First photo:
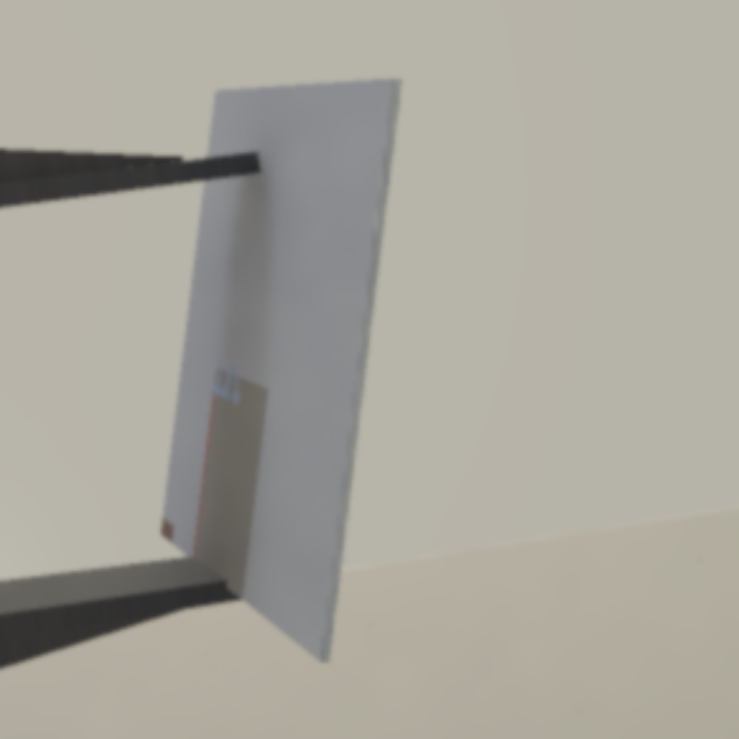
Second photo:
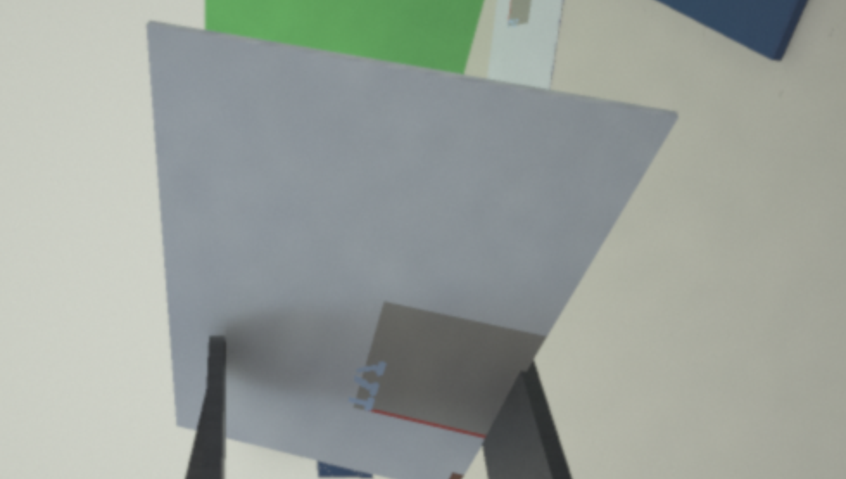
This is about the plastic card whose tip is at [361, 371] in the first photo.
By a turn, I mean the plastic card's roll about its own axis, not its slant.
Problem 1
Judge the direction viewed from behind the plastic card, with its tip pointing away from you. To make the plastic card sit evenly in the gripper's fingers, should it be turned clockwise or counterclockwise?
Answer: clockwise
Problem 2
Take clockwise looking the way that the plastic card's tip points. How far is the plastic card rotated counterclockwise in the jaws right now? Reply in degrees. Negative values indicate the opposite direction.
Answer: 14
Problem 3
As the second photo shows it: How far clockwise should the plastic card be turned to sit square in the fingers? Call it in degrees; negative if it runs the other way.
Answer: -14
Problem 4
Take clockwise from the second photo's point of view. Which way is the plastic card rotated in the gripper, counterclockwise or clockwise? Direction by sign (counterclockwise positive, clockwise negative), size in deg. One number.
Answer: -14
